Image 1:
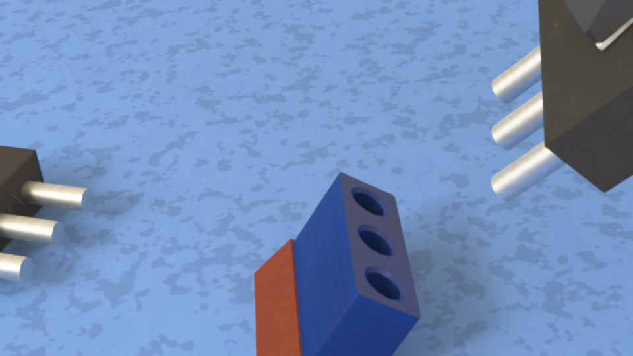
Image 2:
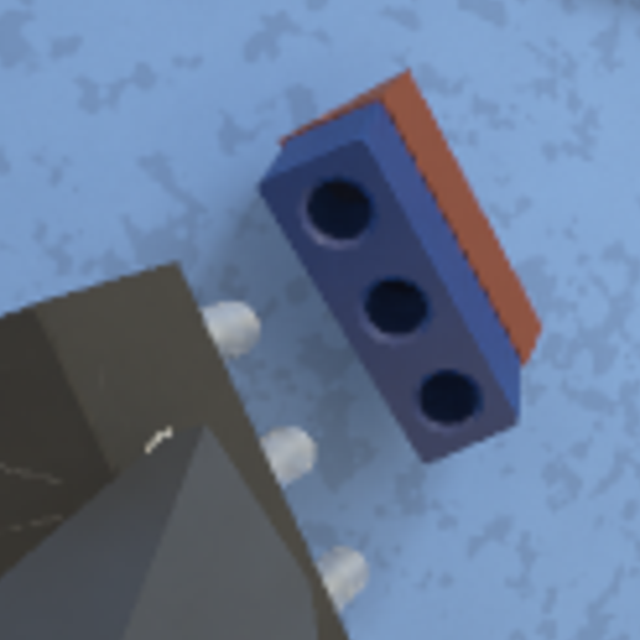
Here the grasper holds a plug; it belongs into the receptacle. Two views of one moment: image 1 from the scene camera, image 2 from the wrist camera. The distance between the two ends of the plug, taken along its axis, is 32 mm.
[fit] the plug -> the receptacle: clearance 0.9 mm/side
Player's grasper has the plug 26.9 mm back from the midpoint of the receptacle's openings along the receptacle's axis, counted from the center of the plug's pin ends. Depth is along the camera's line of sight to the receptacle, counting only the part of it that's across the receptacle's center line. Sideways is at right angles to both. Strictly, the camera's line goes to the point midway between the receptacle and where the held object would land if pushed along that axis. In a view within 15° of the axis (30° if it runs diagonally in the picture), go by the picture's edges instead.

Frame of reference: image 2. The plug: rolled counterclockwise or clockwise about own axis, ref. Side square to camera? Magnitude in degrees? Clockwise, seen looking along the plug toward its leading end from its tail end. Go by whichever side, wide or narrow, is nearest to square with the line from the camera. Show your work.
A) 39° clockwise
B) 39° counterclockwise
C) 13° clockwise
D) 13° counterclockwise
Across its leading end, its midline runs from x=224, y=304 to x=353, y=591
Square to the camera, that would run from x=194, y=319 to x=382, y=578
So it's rolled about 13° clockwise
Final answer: C
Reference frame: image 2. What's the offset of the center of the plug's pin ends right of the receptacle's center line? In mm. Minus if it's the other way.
-5.6
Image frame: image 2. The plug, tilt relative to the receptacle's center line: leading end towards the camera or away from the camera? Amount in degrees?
4° away
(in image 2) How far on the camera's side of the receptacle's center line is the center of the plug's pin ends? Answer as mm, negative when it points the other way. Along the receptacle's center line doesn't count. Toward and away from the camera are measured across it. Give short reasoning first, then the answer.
Image 2: leading end at x=290, y=451, receptacle at x=395, y=310
Image 1: leading end at x=501, y=138, receptacle at x=377, y=240
Let g be the gap along the axis, d the offset away from image 2's camera, and s the offset to the right in image 2
s ≈ -5.6 mm
In image 2 it looks 14.5 mm out along the axis: 0.36 g + 0.93 d + 0.05 s = 14.5
In image 1 it looks 25.4 mm out along the axis: 0.89 g + 0.44 d + 0.14 s = 25.4
Solving: g = 26.7 mm, d = 5.6 mm
Final answer: -5.6
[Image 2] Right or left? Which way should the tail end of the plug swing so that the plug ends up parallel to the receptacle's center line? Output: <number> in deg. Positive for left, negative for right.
-18
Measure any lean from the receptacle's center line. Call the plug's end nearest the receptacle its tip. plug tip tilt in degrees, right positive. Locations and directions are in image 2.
18
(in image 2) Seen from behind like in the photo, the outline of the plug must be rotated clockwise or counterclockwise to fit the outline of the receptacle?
counterclockwise
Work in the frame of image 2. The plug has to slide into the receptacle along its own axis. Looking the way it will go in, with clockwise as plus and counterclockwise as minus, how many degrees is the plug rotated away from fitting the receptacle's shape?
+2°
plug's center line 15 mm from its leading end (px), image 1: x=571, y=88
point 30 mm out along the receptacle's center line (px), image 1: x=472, y=104
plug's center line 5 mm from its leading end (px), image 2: x=263, y=468
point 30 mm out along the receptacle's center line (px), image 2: x=365, y=431
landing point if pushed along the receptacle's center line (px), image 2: x=329, y=339
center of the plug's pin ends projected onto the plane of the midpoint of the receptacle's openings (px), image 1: x=415, y=256
